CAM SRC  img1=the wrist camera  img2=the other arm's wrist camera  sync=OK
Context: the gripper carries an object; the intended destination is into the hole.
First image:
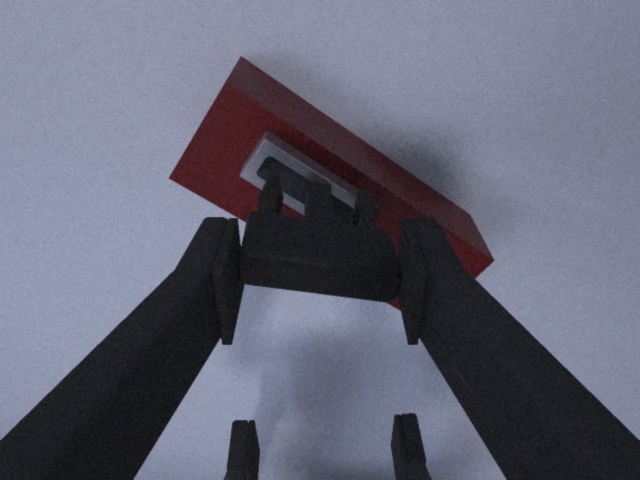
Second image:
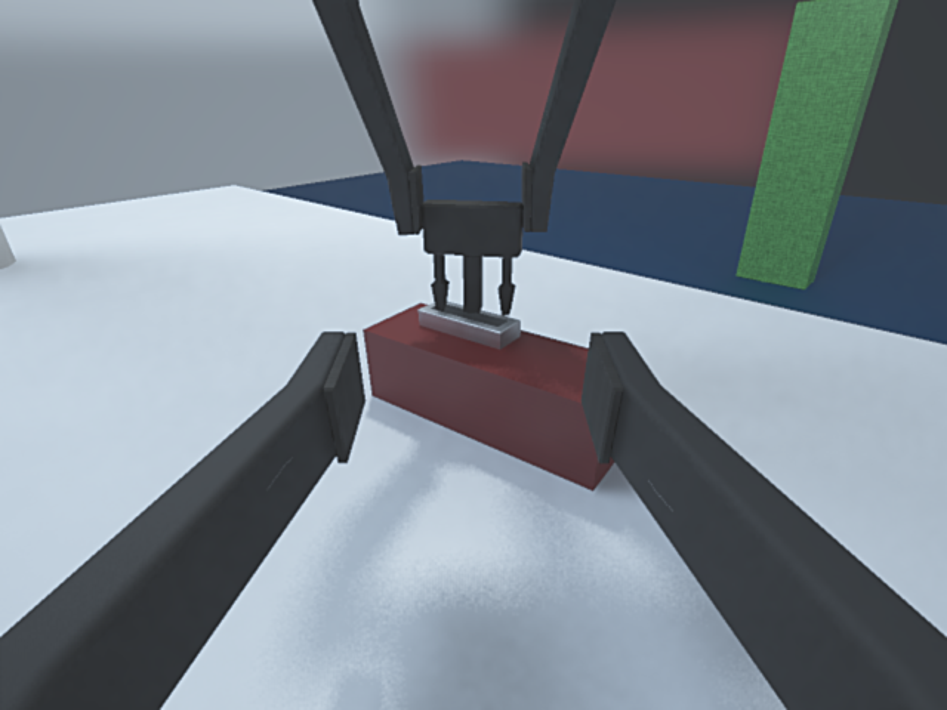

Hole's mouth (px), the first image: (310, 194)
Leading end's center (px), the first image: (317, 192)
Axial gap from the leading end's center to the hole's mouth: 0.0013 m
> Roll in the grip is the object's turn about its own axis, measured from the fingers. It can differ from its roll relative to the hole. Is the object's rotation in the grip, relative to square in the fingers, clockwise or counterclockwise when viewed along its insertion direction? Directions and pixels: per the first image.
Clockwise
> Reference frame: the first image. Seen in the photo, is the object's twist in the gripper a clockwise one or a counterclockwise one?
It's a clockwise twist.
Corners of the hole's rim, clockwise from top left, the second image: (429, 308), (441, 302), (509, 320), (498, 327)
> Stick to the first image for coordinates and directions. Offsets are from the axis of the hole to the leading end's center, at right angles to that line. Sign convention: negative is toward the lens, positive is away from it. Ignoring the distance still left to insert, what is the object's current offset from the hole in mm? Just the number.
-1.5
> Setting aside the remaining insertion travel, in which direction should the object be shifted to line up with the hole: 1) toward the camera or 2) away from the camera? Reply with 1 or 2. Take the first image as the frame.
2
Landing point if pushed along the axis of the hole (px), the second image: (473, 312)
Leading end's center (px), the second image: (473, 310)
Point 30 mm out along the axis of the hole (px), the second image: (465, 244)
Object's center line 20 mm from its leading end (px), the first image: (318, 225)
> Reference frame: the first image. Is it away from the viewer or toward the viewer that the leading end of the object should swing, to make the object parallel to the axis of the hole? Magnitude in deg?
Away, 1 degree
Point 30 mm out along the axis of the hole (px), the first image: (309, 247)
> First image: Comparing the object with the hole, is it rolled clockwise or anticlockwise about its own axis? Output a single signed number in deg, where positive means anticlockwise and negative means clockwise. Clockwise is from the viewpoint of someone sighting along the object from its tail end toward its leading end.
25
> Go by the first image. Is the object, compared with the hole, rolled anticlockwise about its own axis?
Yes
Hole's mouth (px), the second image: (467, 314)
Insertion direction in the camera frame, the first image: [0.00, -0.54, 0.84]
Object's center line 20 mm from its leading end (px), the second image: (472, 264)
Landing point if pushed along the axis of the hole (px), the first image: (317, 190)
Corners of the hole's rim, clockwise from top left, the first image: (268, 154), (363, 214), (348, 231), (254, 174)
